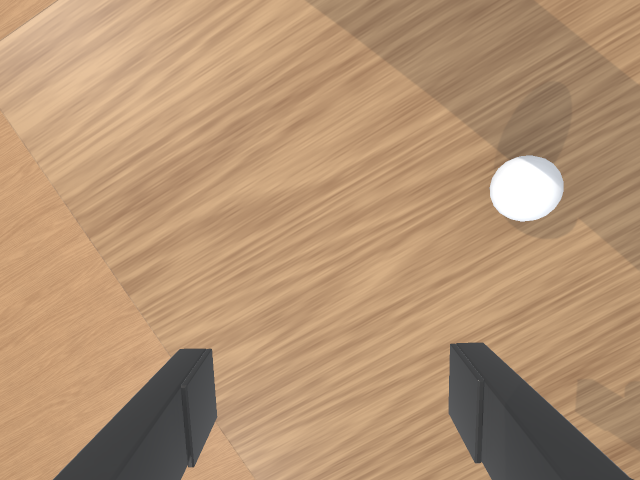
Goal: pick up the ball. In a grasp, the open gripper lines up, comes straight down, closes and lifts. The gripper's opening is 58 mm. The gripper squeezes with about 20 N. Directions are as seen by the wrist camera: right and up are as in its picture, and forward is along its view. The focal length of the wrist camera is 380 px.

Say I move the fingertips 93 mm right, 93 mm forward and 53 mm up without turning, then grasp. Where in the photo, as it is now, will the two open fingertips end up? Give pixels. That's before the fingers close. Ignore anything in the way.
[455, 204] and [574, 201]

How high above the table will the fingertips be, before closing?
16 mm

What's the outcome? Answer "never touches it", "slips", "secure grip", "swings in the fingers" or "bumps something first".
secure grip

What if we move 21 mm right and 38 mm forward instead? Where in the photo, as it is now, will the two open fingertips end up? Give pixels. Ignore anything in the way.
[304, 342] and [471, 338]

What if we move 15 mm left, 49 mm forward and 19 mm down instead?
[210, 384] and [364, 381]

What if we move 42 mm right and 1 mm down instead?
[384, 387] and [620, 383]

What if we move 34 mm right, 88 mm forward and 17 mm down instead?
[336, 350] and [457, 347]

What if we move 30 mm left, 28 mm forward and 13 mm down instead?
[146, 390] and [325, 387]

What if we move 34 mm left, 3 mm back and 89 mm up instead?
[73, 20] and [311, 11]

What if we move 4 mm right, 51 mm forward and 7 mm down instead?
[261, 352] and [414, 348]
